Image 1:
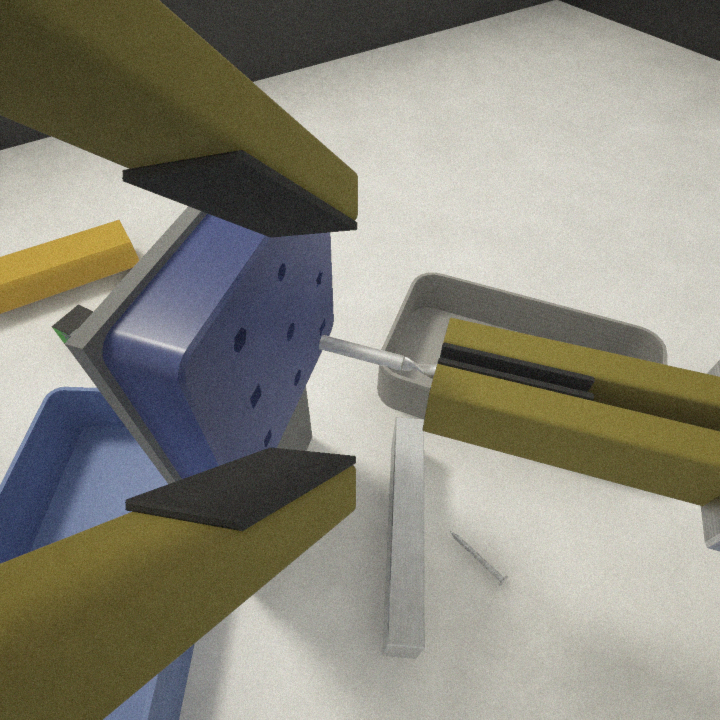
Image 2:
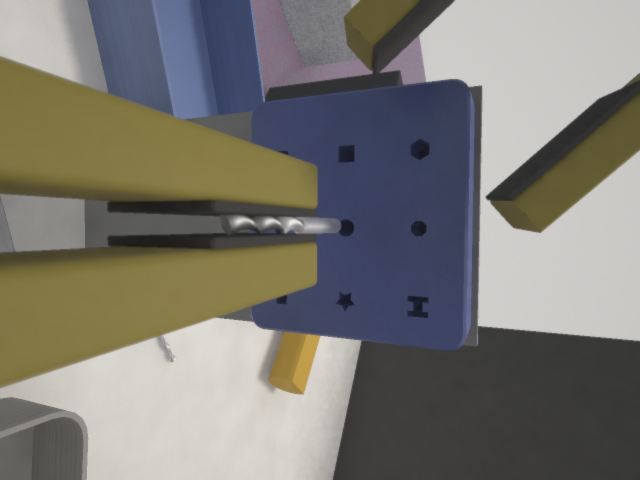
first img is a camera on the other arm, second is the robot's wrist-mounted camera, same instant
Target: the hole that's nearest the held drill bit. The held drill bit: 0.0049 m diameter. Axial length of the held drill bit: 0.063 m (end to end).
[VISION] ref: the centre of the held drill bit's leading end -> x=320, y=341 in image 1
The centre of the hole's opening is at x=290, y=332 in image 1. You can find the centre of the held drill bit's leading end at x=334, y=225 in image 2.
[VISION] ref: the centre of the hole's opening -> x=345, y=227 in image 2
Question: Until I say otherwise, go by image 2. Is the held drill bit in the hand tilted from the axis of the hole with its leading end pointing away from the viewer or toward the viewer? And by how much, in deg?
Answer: 0 degrees
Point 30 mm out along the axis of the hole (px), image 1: x=376, y=354
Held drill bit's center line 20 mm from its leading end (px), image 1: x=378, y=357
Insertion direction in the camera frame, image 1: [-0.95, -0.25, 0.17]
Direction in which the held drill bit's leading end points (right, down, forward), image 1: [-0.95, -0.25, 0.17]
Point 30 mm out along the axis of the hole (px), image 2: x=312, y=228
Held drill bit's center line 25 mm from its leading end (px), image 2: x=303, y=225
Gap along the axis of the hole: 11 mm
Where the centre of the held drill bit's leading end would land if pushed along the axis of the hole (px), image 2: x=345, y=225
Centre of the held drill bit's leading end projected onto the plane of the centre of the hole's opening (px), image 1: x=289, y=333
